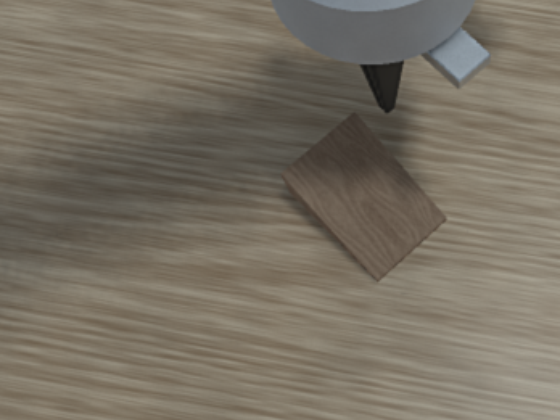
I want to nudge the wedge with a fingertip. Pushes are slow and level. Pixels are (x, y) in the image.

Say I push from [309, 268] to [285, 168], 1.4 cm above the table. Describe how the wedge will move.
It slides, and turns clockwise by about 15° (seen from above).
